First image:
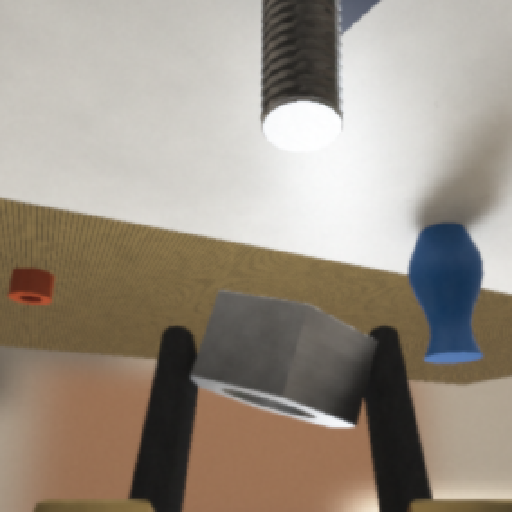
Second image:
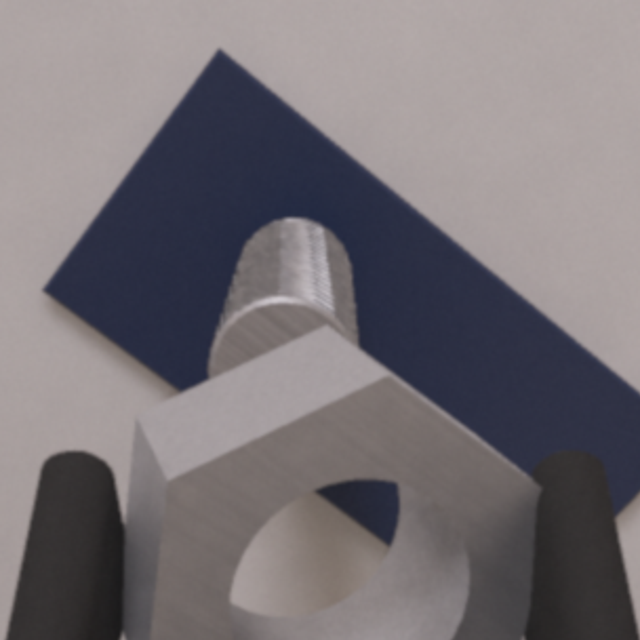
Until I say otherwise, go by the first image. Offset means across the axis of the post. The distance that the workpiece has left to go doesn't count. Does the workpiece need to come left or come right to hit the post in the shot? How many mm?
Right, 2.7 mm

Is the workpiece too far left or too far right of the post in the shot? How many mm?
Left, 2.7 mm

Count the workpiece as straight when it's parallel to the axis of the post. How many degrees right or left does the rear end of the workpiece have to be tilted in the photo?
16° right.

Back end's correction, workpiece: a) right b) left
a

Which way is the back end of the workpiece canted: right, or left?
It's canted left.
